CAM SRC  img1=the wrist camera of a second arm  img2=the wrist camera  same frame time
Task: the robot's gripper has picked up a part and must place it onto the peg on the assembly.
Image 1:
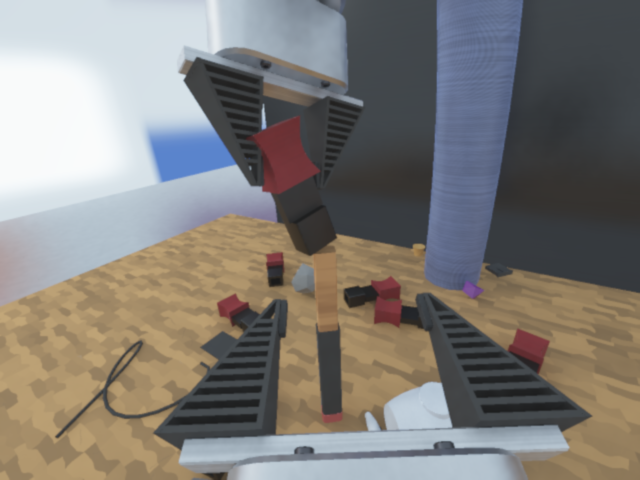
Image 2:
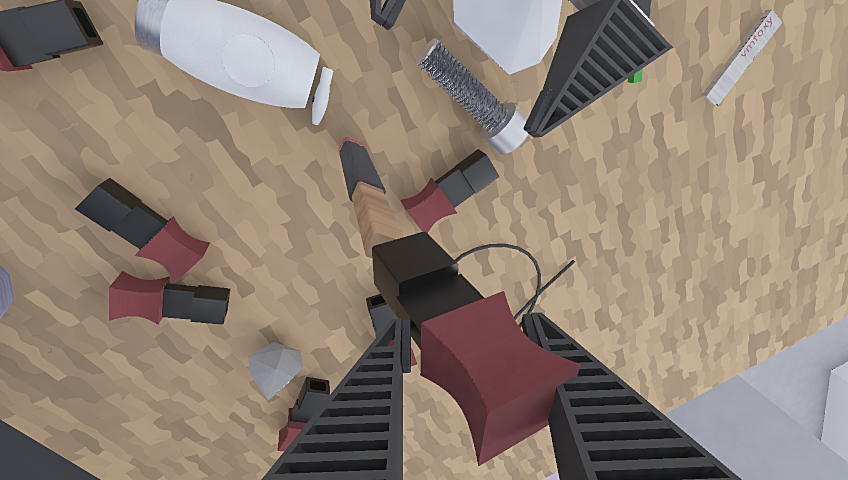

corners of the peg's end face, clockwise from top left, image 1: [312, 247], [333, 245], [336, 252], [313, 254]
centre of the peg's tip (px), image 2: [386, 249]
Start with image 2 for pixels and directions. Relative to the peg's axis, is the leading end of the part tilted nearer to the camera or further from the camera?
nearer
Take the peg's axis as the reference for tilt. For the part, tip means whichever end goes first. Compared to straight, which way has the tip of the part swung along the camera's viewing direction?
Toward the camera
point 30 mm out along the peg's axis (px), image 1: [321, 201]
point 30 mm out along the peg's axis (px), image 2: [402, 295]
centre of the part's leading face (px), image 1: [316, 244]
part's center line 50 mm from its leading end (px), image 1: [283, 163]
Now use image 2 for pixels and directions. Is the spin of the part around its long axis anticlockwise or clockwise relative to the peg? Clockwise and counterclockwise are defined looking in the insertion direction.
anticlockwise
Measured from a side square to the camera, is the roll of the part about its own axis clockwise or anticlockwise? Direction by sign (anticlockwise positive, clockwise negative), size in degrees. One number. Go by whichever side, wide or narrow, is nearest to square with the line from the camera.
-30
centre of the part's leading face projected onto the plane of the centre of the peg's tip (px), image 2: [397, 252]
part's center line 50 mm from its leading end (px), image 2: [483, 359]
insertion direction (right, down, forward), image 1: [0.05, 0.91, 0.42]
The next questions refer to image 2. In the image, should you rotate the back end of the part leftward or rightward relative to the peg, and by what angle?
Leftward, 13°
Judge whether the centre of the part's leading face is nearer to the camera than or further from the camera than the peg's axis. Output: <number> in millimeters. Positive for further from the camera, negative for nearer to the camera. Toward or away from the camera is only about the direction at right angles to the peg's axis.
3
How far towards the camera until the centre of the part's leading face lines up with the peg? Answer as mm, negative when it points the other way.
3
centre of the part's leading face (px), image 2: [400, 258]
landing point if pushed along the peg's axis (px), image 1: [316, 250]
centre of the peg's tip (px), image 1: [324, 249]
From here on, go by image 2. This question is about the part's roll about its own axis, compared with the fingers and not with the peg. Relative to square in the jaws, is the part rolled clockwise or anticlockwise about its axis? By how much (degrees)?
clockwise, 4°
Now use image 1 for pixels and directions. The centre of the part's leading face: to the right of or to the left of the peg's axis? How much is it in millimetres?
left, 4 mm
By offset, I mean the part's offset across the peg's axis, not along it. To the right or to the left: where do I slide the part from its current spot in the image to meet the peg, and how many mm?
To the right, 4 mm
